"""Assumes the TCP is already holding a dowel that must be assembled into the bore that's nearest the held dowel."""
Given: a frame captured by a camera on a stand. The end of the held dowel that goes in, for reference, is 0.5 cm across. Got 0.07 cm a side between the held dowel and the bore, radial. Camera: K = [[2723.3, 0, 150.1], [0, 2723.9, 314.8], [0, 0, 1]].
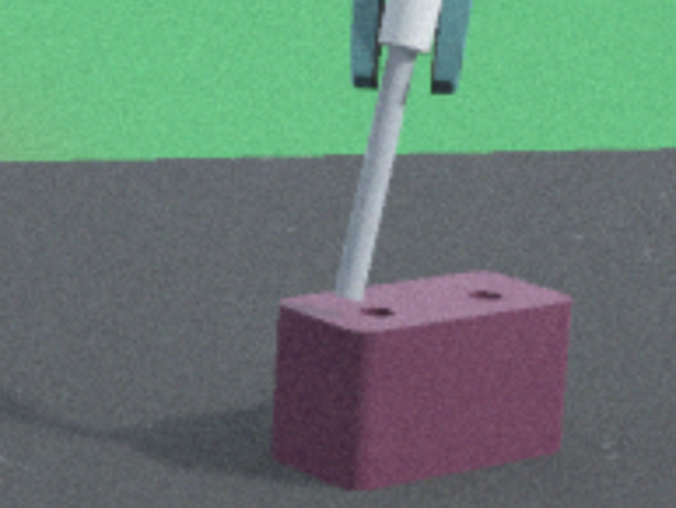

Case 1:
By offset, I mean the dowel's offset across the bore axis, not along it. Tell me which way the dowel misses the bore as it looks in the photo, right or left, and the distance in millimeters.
Left, 5.2 millimeters
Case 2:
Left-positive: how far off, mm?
5.2 mm
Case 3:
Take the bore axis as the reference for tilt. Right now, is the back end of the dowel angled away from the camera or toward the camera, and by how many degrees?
Away from the camera, 12 degrees
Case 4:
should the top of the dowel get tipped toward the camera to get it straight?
yes
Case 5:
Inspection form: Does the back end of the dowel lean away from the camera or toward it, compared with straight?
The back end leans 12° away from the camera.
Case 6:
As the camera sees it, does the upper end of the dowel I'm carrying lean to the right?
Yes
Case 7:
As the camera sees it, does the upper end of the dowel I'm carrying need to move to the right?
No
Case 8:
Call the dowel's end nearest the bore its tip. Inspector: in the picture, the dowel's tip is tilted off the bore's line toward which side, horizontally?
Left
